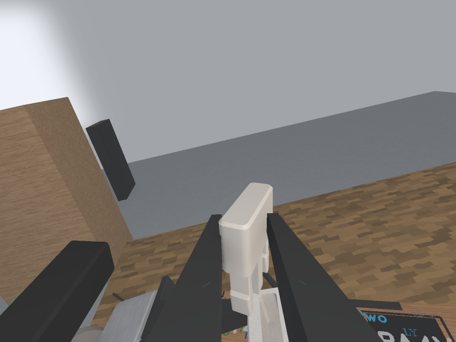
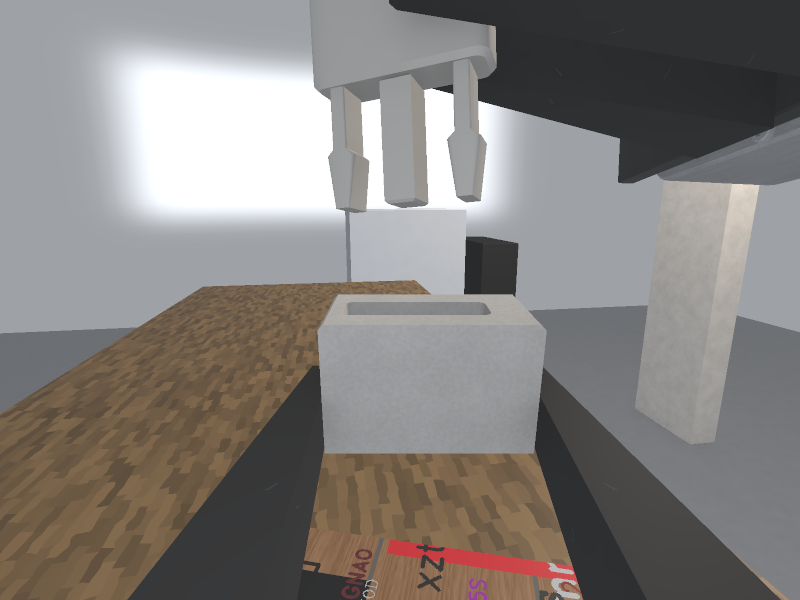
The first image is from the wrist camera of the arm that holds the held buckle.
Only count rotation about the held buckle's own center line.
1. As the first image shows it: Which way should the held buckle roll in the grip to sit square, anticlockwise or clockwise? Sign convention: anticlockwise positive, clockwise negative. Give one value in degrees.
24
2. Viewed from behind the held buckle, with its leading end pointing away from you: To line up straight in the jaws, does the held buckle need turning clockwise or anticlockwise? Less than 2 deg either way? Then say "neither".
Anticlockwise
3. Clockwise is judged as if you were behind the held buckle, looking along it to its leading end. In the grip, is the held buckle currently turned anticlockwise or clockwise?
Clockwise
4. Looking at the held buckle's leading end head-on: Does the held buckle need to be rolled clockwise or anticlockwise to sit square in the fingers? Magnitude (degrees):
Clockwise, 24 deg
